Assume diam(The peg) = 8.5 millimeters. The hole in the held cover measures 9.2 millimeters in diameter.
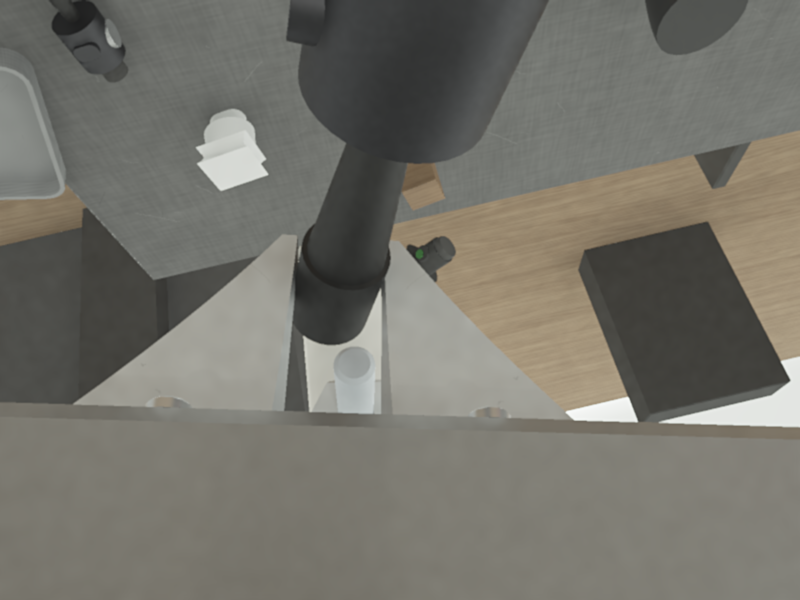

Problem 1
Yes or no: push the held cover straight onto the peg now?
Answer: No. Tilt the held cover's back end 12 degrees left, pivoting on its leading end. Move the held cover 4.3 mm right and 5.8 mm toward the camera. Then guide it straight on.
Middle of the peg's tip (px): (354, 363)
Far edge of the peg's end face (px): (353, 348)
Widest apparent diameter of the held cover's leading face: 79 px
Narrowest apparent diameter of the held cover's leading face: 67 px
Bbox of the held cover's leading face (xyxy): [289, 278, 366, 346]
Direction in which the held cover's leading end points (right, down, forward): [-0.24, 0.51, 0.82]
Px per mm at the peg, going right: 5.0
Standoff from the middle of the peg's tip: 12.3 mm
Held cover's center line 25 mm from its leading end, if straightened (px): (321, 236)
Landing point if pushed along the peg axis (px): (331, 338)
